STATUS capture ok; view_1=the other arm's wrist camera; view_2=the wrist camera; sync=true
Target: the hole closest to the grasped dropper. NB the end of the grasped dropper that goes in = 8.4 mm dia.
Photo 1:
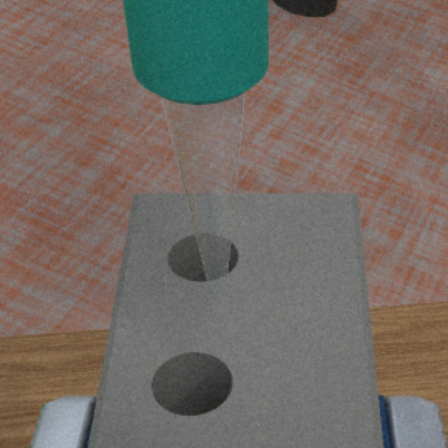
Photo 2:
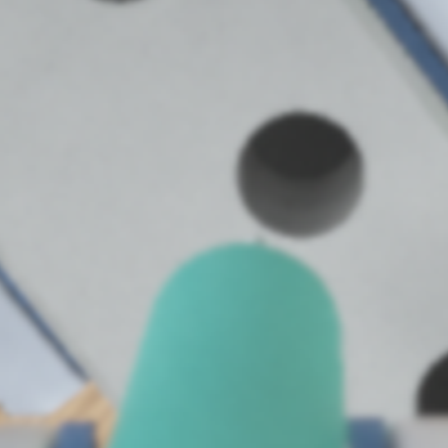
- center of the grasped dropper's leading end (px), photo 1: x=218, y=296
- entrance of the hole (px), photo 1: x=192, y=383
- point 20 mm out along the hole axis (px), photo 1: x=178, y=272
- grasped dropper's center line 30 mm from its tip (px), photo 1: x=200, y=64
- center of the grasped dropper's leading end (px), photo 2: x=256, y=246
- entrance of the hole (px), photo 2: x=300, y=175
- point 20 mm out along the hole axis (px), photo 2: x=298, y=219
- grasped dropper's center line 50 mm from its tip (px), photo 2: x=233, y=421
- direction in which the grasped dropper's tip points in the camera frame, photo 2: [0.04, -0.16, 0.99]
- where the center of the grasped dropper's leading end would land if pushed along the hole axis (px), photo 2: x=261, y=209
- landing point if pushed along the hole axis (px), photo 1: x=224, y=381
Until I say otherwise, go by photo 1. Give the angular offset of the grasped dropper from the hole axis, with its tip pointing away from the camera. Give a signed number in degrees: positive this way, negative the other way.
0
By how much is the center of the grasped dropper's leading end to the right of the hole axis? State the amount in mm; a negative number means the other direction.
4.2
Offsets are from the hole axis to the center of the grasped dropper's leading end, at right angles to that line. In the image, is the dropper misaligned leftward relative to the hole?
No
